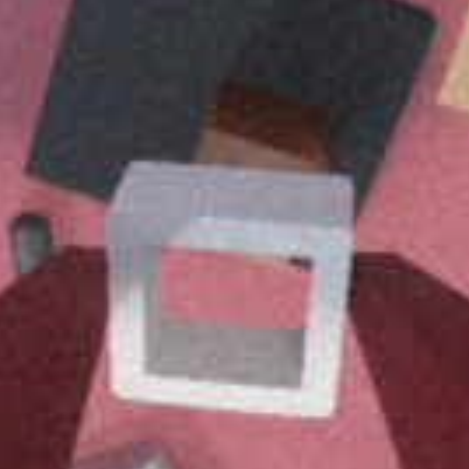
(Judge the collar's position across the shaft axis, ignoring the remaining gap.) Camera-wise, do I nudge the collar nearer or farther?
nearer

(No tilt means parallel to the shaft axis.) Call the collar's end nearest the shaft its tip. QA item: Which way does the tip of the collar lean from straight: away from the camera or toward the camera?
The tip leans 5° toward the camera.

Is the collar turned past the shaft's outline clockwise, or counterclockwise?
counterclockwise

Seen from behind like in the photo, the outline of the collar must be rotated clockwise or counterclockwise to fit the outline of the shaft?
clockwise
